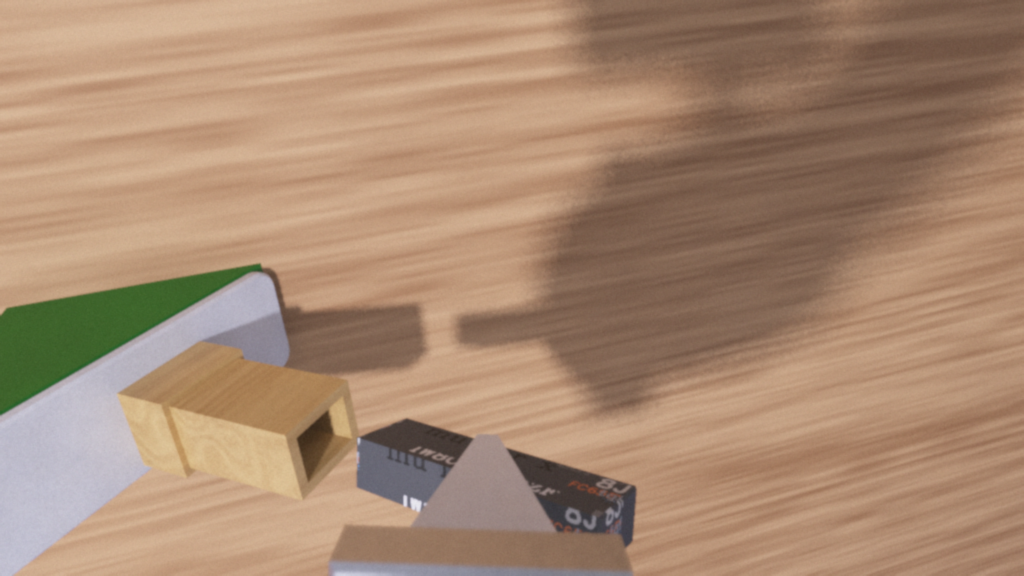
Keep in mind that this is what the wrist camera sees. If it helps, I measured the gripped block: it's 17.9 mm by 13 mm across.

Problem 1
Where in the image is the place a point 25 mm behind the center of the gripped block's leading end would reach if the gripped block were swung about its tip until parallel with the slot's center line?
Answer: (467,471)
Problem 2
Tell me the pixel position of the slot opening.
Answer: (325,438)
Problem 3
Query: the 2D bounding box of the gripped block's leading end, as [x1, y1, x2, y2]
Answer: [356, 420, 403, 484]
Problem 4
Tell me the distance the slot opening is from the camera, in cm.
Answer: 19.9 cm
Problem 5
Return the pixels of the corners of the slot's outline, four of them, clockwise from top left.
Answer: (296,438), (342,396), (352,438), (308,482)
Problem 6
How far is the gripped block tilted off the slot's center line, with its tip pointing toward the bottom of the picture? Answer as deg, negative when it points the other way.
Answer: -4
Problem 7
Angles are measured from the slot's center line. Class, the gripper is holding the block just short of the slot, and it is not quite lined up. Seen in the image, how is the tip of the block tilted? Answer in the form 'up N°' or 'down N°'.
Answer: up 4°
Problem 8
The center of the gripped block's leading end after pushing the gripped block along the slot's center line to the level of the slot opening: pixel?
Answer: (325,437)
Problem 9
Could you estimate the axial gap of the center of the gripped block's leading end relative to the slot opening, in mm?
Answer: 17.6
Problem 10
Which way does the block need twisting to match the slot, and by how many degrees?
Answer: Counterclockwise, 18°
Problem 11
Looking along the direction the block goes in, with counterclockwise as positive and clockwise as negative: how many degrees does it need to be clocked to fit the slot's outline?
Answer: 18°
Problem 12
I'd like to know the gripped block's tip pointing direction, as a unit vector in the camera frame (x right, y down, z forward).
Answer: [-0.84, -0.13, 0.53]
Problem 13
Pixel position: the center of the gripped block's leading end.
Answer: (380,451)
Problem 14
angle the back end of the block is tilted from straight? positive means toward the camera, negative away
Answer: +8°
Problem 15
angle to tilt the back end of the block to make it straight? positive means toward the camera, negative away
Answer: -8°
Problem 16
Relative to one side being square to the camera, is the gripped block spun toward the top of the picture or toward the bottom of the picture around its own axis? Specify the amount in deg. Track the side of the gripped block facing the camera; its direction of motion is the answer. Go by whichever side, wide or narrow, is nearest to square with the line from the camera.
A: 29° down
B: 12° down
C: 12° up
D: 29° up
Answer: A
